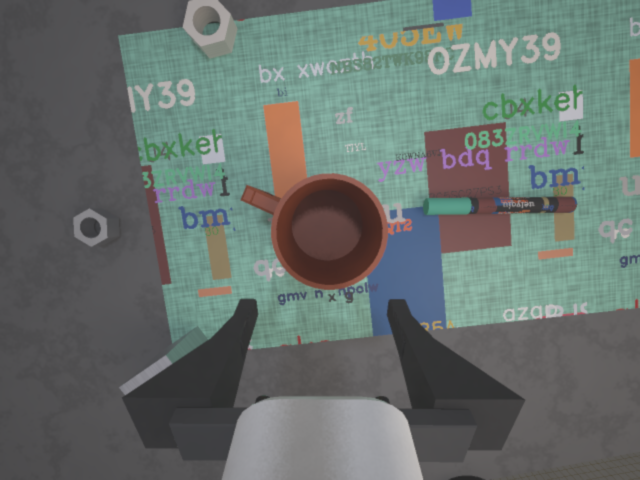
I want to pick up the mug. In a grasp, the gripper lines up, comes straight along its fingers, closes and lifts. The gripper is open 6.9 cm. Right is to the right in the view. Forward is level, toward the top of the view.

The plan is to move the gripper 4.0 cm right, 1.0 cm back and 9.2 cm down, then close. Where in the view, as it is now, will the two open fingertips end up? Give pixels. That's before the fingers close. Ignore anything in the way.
(328, 281) and (409, 281)

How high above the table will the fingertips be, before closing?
4.9 cm

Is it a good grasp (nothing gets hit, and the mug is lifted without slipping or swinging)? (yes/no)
no
